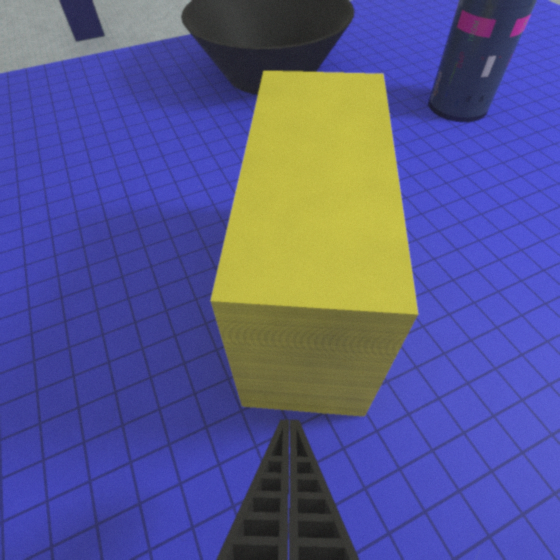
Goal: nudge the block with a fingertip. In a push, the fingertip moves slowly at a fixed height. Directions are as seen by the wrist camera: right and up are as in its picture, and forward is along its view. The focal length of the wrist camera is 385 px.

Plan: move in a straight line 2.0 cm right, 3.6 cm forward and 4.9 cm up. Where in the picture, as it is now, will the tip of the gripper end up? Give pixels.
[332, 294]

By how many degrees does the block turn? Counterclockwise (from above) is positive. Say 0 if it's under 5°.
7

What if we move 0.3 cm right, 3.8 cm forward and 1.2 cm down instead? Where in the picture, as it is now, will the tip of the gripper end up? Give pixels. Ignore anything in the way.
[293, 429]

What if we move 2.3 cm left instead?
[224, 438]
